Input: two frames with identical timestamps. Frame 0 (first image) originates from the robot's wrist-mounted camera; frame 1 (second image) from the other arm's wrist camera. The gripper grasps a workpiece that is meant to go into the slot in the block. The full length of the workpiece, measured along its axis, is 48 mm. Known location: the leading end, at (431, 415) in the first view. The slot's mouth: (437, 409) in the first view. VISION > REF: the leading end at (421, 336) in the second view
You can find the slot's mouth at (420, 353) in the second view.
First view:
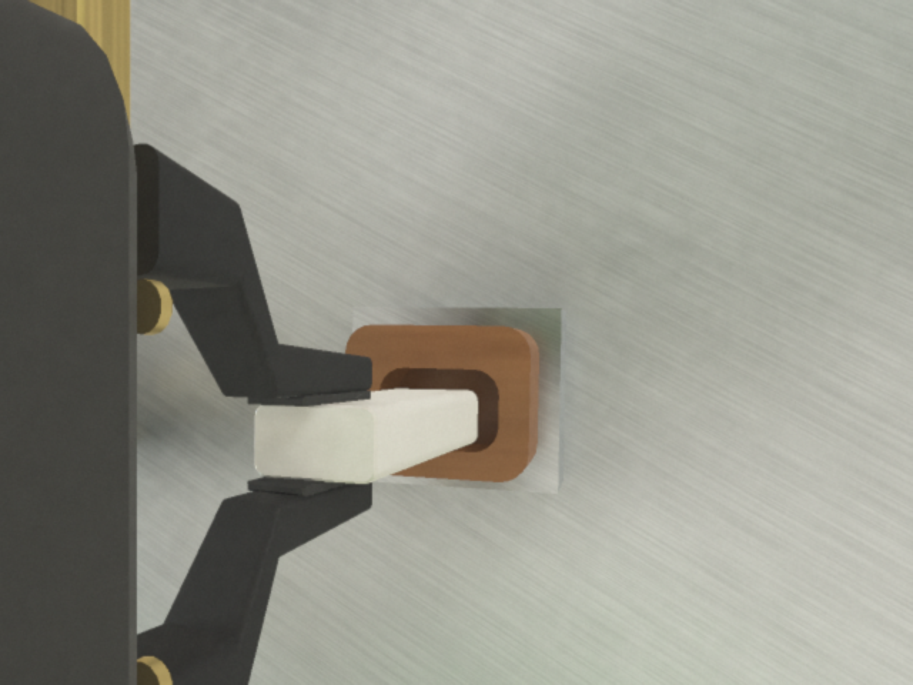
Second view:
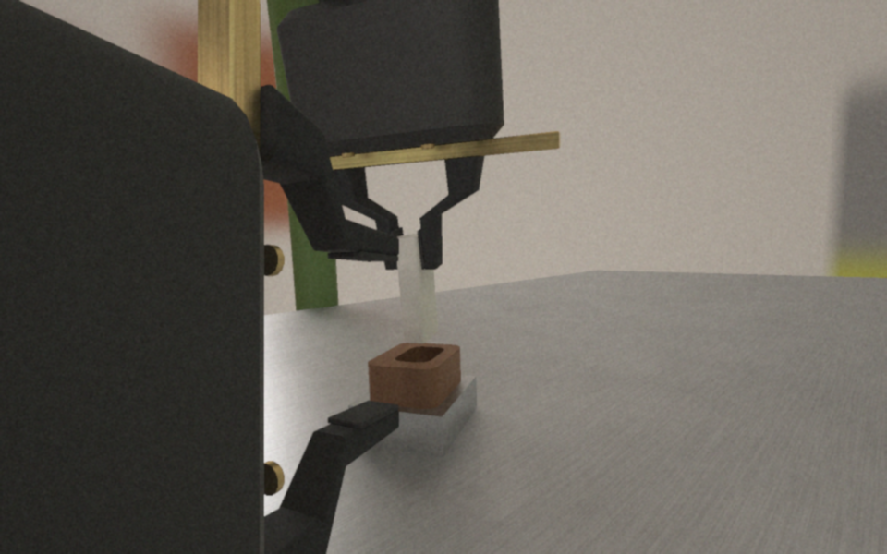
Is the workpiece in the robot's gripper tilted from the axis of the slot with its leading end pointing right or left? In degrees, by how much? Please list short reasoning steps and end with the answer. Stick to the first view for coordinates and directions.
Leading end at (431, 415)
30 mm back along its center line: (367, 430)
If it were straight, that would be at (385, 431)
The difference has a component of 18.0 px left
At about 5.75 px/mm, that's 18.0 / 5.75 = 3.1 mm
Its rear end leans asin(3.1 / 30) = 6° that way, so its leading end points right
Final answer: 6° right
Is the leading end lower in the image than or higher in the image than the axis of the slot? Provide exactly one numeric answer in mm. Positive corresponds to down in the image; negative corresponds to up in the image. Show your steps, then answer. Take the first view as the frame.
Leading end at (431, 415), slot at (437, 409)
Gap along the axis ≈ 8.2 mm
Pushed straight in, it lands at (441, 412)
Its miss has a component of 3.0 px down in the image
Scale that way ≈ 4.59 px/mm
Offset = 3.0 / 4.59 = 0.7 mm
Final answer: 0.7
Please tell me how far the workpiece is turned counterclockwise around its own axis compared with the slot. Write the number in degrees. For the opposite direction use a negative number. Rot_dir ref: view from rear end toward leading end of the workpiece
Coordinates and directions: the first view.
1
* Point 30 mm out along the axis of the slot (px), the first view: (395, 422)
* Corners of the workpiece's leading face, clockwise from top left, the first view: (387, 388), (478, 390), (477, 444), (387, 440)
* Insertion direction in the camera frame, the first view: [0.23, 0.01, 0.97]
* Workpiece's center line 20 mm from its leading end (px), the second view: (418, 295)
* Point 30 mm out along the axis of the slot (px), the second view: (418, 290)
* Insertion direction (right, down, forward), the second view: [0.03, 0.99, 0.10]
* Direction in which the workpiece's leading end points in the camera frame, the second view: [0.07, 0.98, 0.20]
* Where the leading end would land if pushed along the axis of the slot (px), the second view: (422, 353)
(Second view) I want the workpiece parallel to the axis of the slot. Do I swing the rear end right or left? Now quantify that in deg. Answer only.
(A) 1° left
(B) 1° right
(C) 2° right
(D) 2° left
C
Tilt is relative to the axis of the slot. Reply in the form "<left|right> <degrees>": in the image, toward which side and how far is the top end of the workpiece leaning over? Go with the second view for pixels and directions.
left 2
